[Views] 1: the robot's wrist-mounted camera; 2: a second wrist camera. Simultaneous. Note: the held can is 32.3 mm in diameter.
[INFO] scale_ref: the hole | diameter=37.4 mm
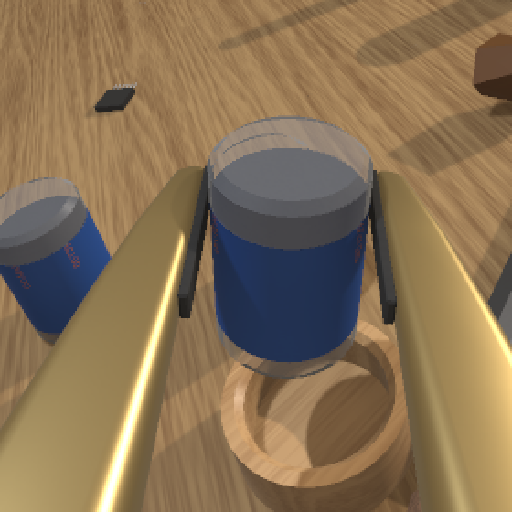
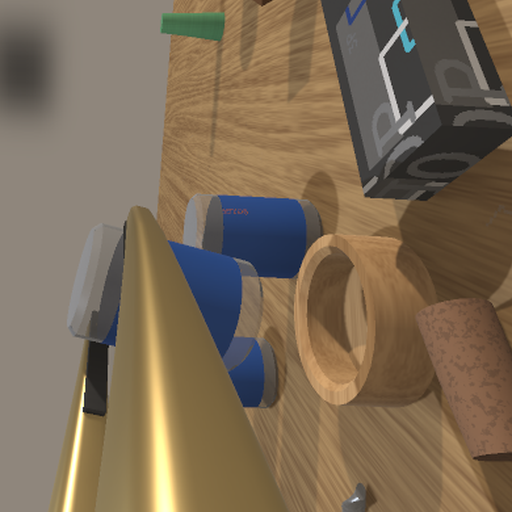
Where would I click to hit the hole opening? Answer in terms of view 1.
(313, 390)
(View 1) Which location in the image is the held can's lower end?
(286, 323)
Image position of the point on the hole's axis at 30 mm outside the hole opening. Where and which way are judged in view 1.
(287, 310)
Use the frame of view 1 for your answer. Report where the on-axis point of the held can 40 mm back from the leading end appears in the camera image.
(289, 186)
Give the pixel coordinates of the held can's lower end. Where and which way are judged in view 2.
(238, 316)
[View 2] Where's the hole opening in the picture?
(327, 316)
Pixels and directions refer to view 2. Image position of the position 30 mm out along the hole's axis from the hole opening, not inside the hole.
(225, 311)
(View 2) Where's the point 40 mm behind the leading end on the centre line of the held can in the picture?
(107, 283)
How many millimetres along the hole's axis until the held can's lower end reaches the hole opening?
26 mm
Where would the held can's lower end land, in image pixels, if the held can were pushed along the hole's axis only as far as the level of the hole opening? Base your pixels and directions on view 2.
(327, 320)
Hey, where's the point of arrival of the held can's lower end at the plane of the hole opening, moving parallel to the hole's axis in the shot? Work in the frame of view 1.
(308, 391)
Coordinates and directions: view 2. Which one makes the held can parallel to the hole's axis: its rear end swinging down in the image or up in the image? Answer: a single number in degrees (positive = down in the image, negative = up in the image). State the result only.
+10
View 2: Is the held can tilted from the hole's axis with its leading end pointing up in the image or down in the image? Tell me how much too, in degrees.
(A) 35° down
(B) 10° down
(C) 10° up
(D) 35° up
B
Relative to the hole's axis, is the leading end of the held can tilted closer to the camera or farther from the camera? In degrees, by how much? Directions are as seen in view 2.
farther, 8°
